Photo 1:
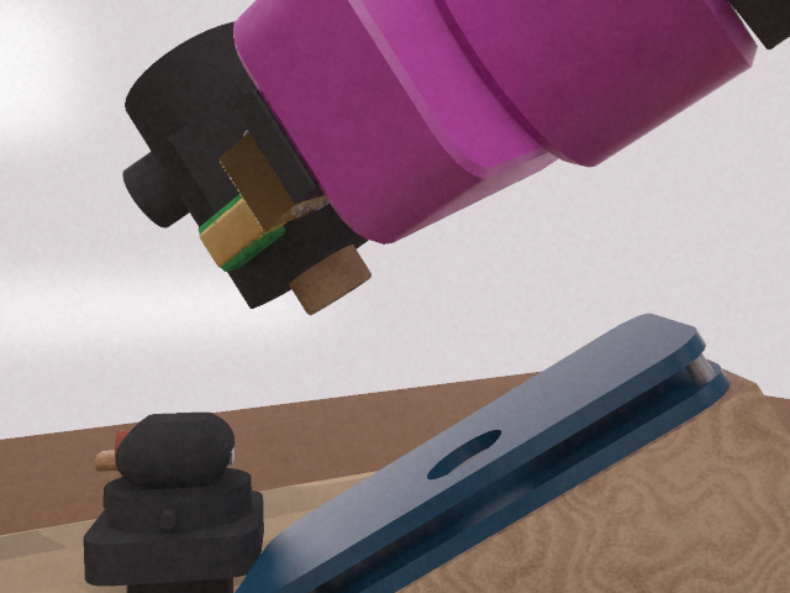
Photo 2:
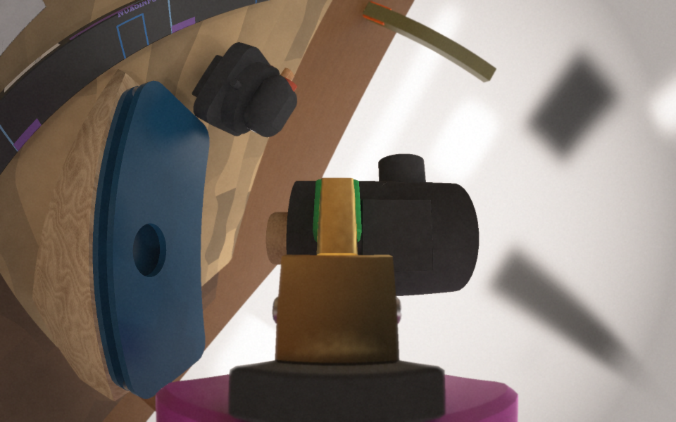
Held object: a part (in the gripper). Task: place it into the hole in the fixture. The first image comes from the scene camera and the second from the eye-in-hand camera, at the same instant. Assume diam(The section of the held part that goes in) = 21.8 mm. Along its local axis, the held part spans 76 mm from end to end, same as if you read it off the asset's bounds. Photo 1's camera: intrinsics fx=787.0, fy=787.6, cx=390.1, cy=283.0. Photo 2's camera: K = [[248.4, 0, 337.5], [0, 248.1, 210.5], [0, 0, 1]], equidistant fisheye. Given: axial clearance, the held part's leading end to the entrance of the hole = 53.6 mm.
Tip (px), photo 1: (341, 296)
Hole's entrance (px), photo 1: (464, 454)
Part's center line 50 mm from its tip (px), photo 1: (248, 149)
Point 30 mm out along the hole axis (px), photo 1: (403, 358)
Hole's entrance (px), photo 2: (150, 250)
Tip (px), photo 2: (272, 238)
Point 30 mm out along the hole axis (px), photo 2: (206, 255)
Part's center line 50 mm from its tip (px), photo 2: (393, 238)
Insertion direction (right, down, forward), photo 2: [-1.00, 0.00, 0.00]
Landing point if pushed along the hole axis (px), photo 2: (170, 234)
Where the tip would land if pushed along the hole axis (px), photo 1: (441, 455)

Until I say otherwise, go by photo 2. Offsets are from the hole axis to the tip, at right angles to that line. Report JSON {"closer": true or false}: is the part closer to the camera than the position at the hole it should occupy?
{"closer": false}

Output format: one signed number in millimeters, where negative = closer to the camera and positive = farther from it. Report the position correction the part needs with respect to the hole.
-14

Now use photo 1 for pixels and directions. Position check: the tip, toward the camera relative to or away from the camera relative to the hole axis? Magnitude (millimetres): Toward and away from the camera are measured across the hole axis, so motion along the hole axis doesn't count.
Away, 15 mm

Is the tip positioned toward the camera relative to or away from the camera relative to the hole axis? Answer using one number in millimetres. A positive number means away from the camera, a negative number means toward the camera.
15
